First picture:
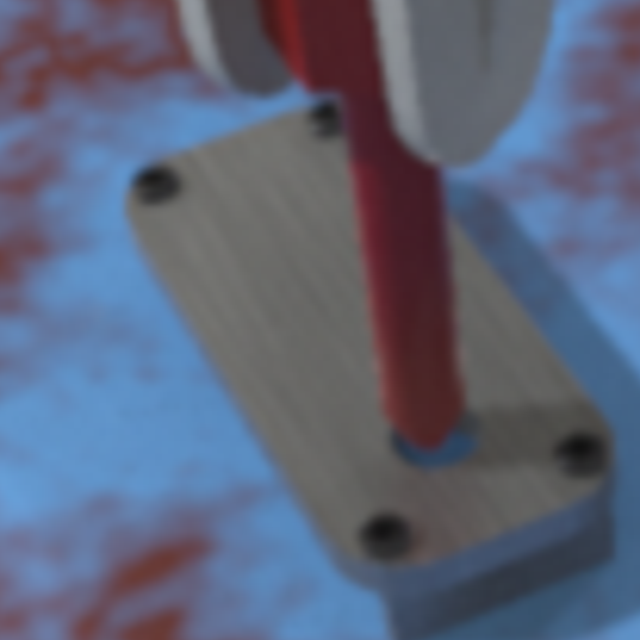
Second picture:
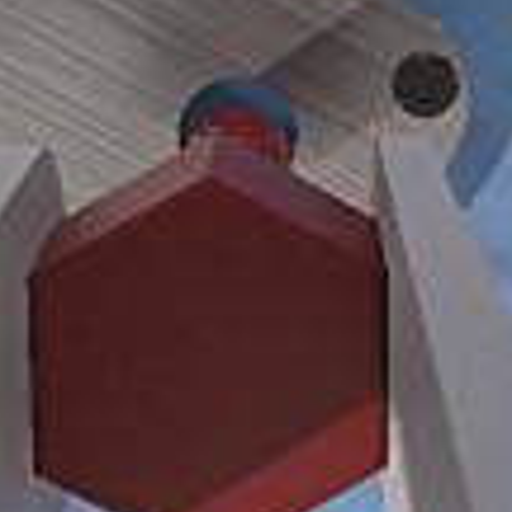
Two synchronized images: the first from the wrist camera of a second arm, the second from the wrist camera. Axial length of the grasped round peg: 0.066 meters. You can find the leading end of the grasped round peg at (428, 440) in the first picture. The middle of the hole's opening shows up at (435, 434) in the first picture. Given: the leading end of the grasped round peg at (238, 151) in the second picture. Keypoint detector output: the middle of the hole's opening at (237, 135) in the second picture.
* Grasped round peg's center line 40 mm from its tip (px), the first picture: (393, 139)
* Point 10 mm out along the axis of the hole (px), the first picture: (426, 367)
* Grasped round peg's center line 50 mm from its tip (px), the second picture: (220, 300)
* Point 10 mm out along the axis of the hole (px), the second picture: (234, 159)
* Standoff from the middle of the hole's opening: 0 mm
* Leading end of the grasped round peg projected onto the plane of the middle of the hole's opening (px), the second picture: (238, 151)
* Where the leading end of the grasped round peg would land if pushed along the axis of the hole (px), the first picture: (429, 442)
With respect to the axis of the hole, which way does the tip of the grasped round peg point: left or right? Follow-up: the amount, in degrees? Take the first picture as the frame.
Left, 1°
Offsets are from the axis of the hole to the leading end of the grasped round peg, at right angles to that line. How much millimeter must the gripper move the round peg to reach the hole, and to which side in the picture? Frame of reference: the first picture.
1 mm to the right
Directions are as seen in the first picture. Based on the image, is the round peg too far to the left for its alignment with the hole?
Yes
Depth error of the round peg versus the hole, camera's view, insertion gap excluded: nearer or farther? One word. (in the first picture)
nearer
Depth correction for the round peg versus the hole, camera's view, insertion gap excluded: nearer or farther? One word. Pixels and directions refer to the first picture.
farther
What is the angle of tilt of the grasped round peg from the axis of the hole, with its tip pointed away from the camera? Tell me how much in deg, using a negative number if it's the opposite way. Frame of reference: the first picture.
-1
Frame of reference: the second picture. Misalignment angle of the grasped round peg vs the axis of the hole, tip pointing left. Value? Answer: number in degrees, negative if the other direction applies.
0
